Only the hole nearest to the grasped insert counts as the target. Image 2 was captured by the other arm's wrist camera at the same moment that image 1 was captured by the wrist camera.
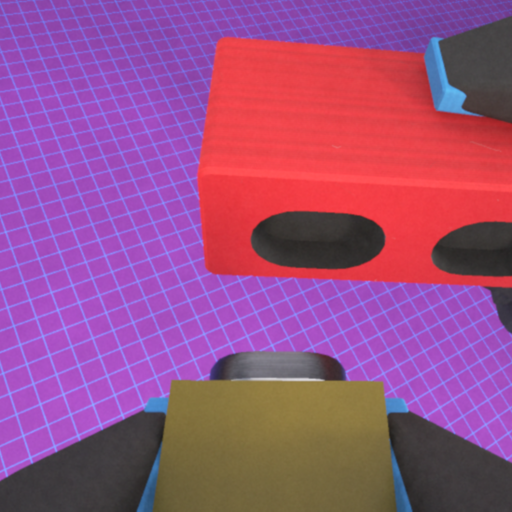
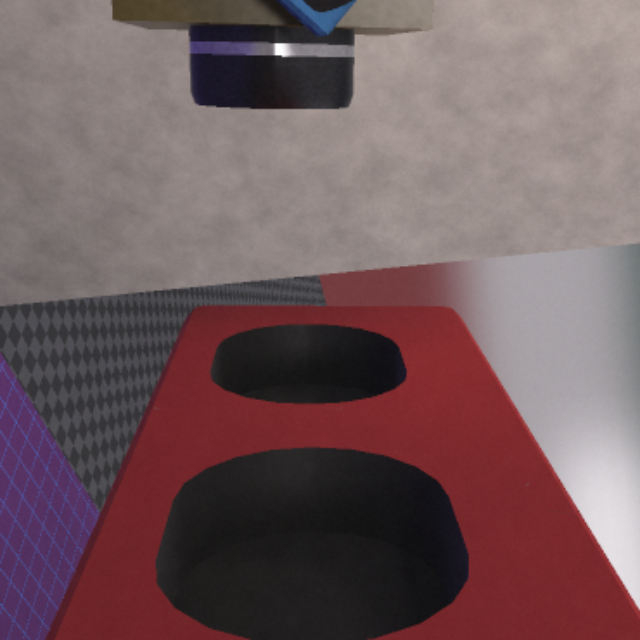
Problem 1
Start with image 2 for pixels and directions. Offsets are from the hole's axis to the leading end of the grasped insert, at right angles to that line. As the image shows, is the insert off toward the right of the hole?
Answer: No
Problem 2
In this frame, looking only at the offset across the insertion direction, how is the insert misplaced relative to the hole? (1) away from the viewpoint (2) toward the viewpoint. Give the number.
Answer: 1
